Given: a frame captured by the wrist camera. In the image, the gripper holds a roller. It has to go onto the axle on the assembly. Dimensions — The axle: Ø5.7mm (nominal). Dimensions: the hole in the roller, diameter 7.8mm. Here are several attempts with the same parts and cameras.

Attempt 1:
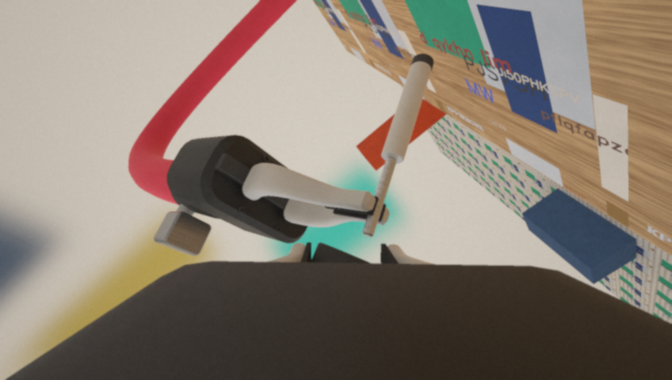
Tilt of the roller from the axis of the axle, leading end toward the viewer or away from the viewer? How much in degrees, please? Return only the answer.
toward, 7°
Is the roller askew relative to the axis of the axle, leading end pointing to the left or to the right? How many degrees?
right, 3°
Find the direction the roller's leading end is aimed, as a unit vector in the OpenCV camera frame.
[0.39, -0.90, 0.18]
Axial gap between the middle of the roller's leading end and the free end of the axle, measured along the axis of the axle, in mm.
11.9 mm

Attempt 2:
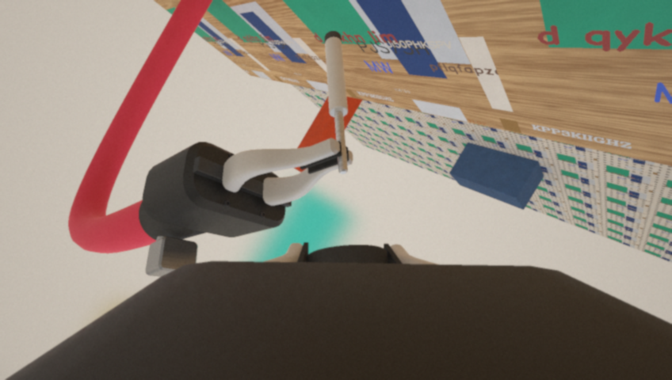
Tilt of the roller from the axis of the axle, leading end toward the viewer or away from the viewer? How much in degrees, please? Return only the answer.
away, 1°
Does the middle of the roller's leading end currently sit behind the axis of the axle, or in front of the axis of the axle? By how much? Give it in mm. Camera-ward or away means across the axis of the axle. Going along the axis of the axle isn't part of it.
in front, 19.6 mm
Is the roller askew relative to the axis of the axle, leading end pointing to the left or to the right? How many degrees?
left, 1°
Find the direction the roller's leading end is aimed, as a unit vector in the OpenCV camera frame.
[-0.06, -0.91, 0.41]
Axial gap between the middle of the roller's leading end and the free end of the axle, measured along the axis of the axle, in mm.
52.9 mm

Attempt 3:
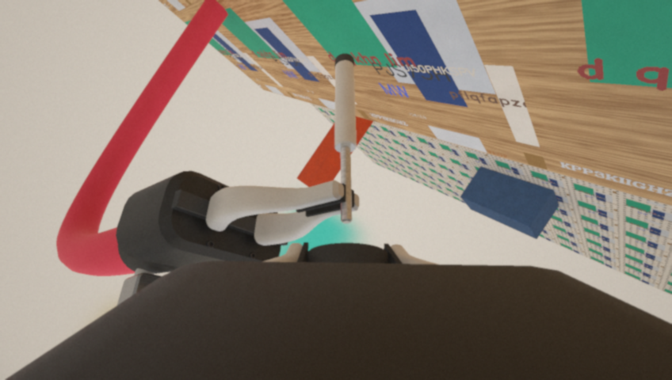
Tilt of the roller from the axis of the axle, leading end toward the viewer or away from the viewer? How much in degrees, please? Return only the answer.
0°
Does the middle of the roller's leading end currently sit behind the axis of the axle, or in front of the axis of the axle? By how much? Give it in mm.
0.0 mm
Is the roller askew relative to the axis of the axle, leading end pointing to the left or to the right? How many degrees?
0°
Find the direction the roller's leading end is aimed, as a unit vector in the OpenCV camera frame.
[0.02, -0.90, 0.44]
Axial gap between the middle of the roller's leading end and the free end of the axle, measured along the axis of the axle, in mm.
15.7 mm

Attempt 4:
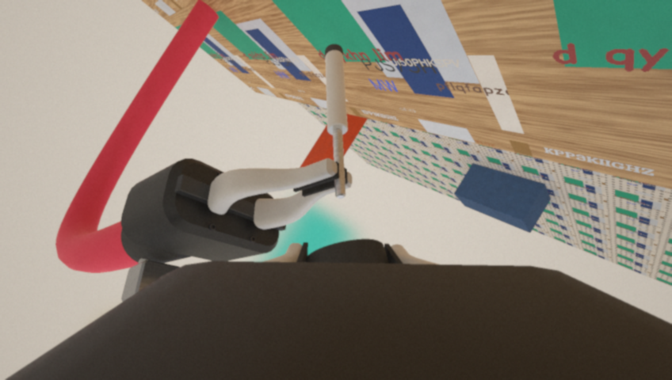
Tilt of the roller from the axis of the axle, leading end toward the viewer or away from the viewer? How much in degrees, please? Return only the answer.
away, 1°
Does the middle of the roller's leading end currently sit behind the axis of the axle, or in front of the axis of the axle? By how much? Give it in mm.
in front, 4.5 mm
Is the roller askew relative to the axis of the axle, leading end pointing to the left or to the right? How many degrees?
left, 9°
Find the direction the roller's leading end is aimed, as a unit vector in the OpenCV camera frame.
[-0.18, -0.87, 0.45]
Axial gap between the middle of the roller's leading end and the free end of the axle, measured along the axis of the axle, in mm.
31.5 mm

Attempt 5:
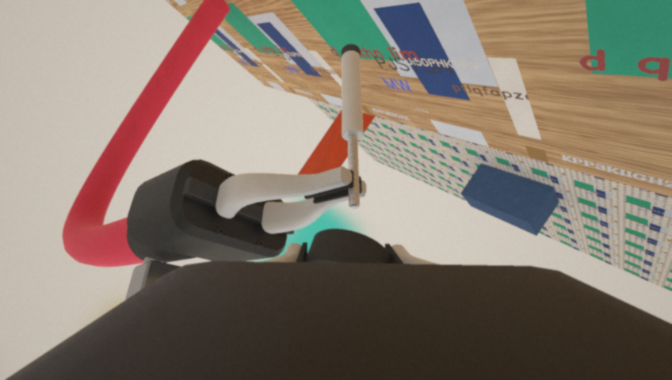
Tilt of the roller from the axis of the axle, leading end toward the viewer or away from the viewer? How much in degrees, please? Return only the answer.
away, 12°
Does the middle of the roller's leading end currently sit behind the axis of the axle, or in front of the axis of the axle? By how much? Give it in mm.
in front, 1.1 mm
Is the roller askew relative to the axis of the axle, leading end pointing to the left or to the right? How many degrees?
right, 15°
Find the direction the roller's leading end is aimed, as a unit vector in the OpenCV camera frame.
[0.30, -0.77, 0.57]
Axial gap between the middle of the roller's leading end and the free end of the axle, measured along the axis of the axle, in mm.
22.2 mm

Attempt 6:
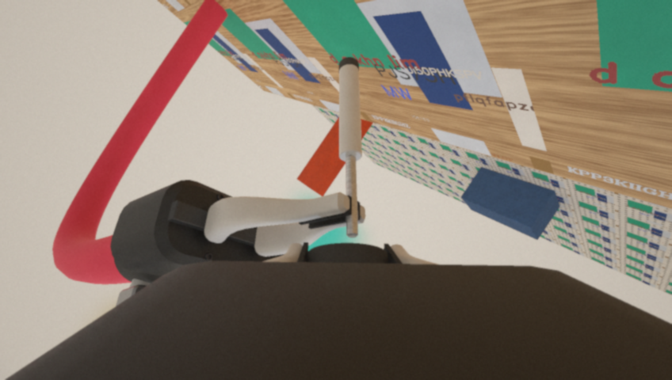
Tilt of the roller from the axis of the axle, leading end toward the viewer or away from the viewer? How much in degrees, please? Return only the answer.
0°
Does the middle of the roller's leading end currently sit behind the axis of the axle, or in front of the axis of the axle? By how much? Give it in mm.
behind, 4.6 mm
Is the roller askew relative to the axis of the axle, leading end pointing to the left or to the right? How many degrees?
0°
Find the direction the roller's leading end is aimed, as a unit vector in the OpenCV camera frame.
[0.02, -0.90, 0.44]
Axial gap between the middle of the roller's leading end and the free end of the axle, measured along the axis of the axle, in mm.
6.8 mm

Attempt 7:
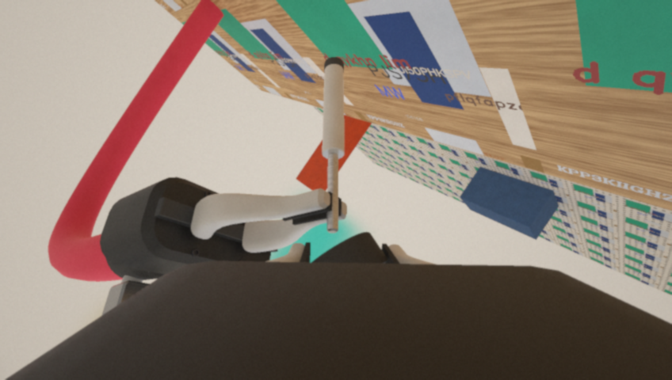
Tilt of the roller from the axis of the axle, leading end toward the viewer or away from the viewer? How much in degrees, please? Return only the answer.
toward, 3°
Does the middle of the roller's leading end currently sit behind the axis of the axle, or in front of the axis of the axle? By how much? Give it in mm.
behind, 2.5 mm
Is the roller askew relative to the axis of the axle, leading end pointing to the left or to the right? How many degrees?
left, 32°
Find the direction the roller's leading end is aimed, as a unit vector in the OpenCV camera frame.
[-0.51, -0.79, 0.34]
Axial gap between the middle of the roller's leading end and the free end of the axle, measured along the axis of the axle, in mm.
9.8 mm

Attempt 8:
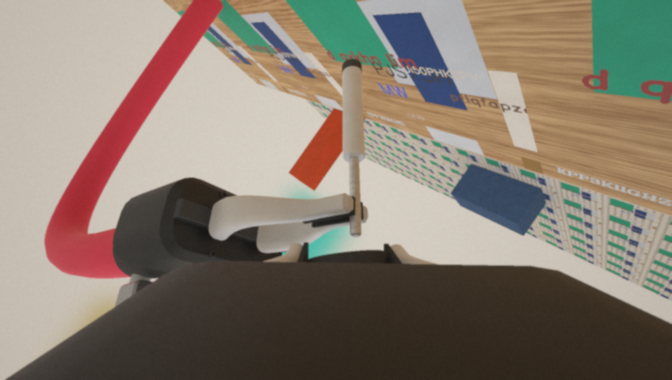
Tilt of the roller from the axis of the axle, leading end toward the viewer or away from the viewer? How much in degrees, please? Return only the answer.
toward, 7°
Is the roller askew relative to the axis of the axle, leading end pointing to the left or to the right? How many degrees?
left, 6°
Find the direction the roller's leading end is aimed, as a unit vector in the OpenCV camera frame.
[-0.10, -0.94, 0.31]
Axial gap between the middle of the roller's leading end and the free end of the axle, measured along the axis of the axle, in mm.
9.7 mm
